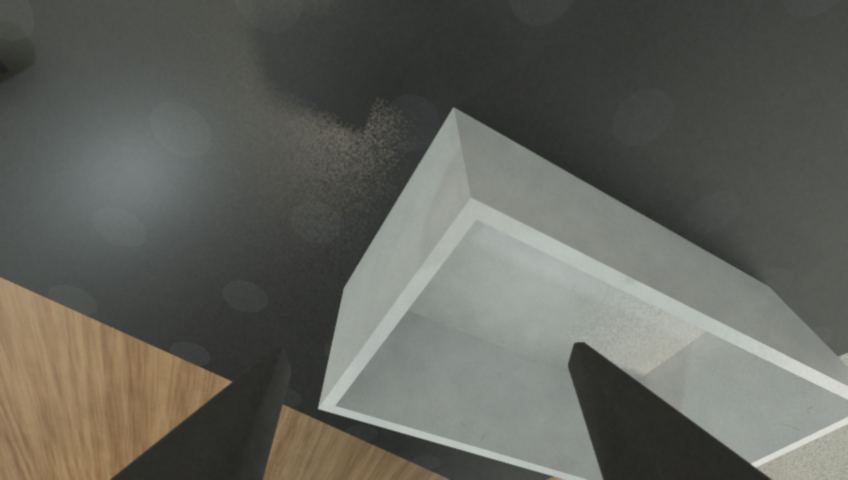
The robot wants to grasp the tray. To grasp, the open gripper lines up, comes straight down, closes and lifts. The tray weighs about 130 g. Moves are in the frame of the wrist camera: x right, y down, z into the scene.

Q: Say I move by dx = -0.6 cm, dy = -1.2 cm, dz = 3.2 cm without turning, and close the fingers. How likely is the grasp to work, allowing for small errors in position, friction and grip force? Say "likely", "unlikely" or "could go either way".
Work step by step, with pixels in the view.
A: Open fingertips: [303, 286] and [512, 281]
Their height above the table: 3.9 cm
Way in: clear.
The fingers overlap it by 1.6 cm from their tips.
Width at the pads: 1.0 cm
Once gripped, the pads press on it head-on.
Weight: about 130 g
Center of mass: [571, 325], 7.7 cm horizontally from the middle of where it's gripped
The pads can hold that.
Answer: likely

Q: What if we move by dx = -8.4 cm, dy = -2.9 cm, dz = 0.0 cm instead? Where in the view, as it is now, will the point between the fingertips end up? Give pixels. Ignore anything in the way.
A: [39, 223]

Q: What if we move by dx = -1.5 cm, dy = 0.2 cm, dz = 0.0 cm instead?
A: [358, 365]

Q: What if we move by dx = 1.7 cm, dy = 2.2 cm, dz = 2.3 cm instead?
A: [490, 415]

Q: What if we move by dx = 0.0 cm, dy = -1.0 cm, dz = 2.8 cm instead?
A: [427, 293]
